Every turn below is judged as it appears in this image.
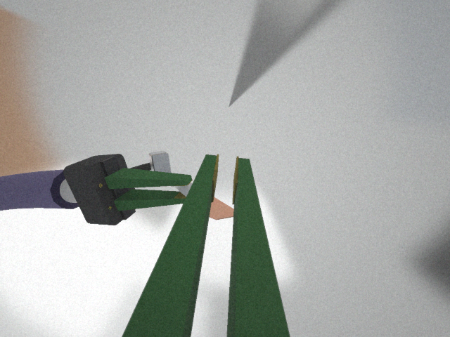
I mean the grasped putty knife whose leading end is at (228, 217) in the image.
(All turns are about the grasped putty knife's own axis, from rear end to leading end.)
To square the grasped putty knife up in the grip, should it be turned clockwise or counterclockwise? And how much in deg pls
counterclockwise, 16°
